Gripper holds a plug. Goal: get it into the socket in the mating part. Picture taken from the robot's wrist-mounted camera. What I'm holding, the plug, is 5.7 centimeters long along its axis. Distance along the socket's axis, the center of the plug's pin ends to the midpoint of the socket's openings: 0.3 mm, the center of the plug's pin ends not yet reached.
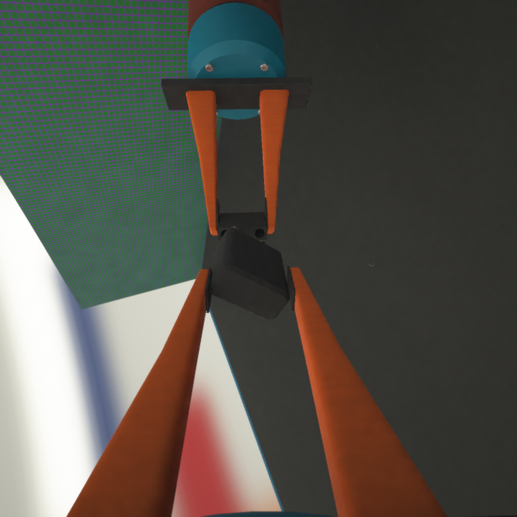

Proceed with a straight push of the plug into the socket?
Not yet. Twist the plug 31° counterclockwise, as seen from its tail end. Shift the plug 3.4 mm left and 1.9 mm closer to the camera. Then slide it straight in.
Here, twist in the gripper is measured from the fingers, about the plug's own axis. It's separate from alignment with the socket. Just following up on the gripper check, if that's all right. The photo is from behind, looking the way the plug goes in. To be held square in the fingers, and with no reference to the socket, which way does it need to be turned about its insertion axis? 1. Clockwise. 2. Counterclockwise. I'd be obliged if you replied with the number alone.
2
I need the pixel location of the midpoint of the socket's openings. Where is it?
[242, 234]
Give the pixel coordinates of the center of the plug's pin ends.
[248, 236]
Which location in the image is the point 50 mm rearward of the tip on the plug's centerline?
[250, 286]
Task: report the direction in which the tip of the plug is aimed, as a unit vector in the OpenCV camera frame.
[-0.02, -0.47, 0.88]
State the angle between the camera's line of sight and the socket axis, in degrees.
23°
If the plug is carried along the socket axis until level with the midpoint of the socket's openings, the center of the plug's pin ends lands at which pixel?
[248, 236]
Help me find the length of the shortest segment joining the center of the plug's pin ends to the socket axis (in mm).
3.9 mm
